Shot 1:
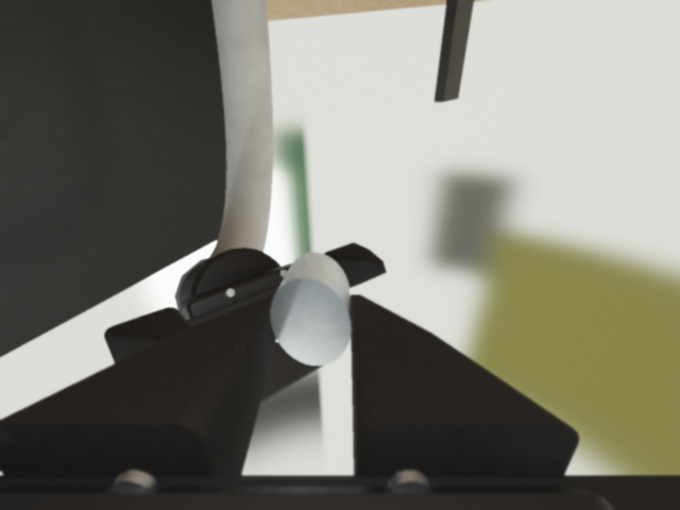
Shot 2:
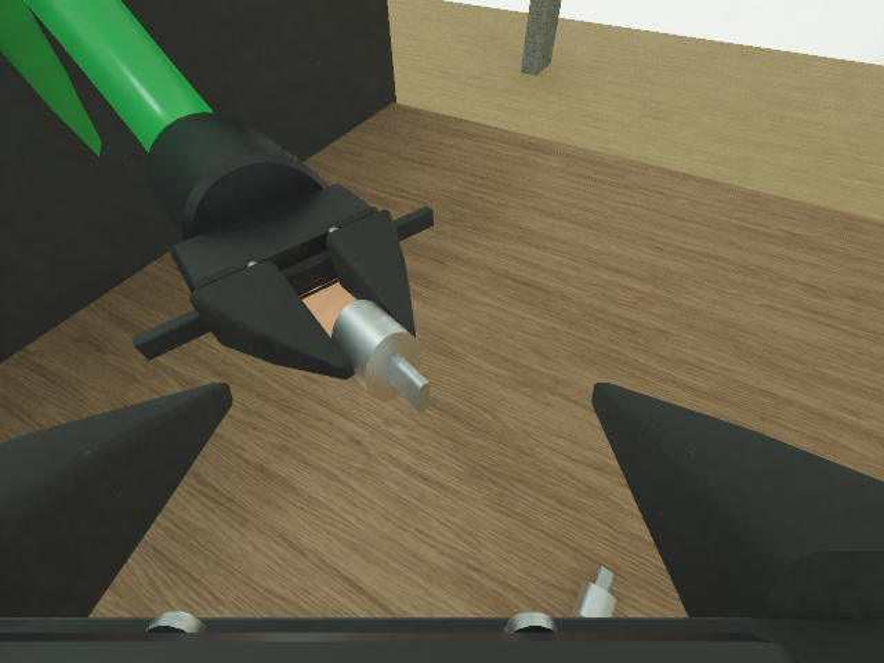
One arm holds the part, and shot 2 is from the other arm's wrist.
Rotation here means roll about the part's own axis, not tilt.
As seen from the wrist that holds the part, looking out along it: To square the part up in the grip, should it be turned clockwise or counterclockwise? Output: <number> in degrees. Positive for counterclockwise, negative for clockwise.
-16
